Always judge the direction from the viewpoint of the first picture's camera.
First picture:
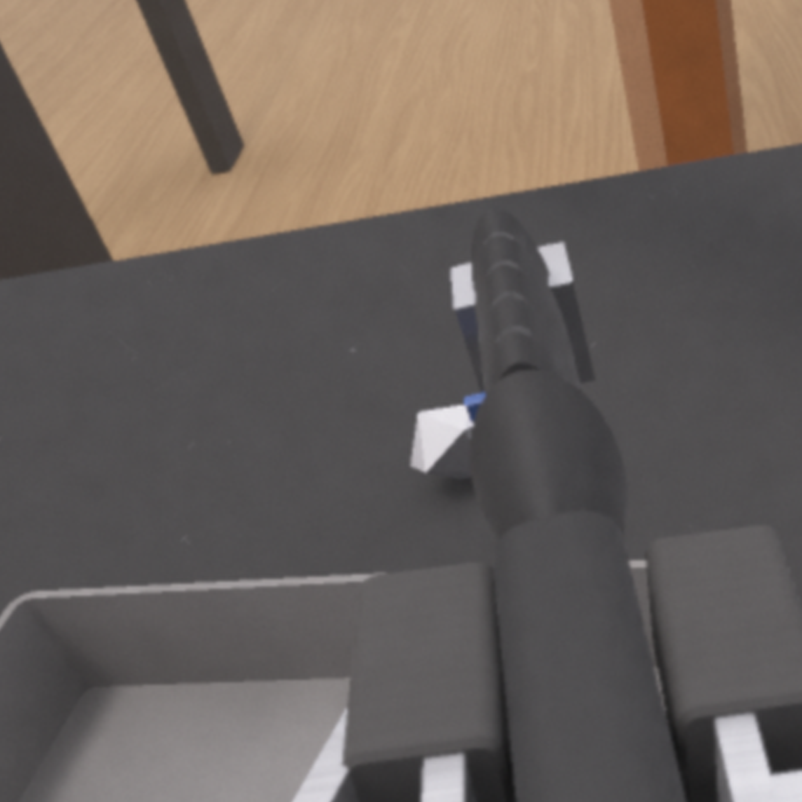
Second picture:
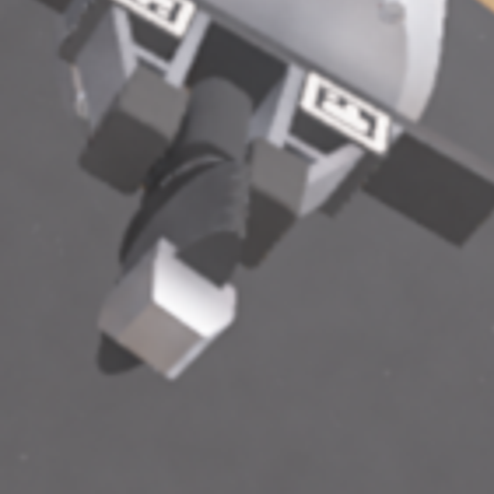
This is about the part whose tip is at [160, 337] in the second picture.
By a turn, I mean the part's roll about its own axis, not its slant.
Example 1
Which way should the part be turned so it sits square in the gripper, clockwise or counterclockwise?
Clockwise

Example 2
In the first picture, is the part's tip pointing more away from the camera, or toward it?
Away

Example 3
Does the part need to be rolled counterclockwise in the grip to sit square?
No
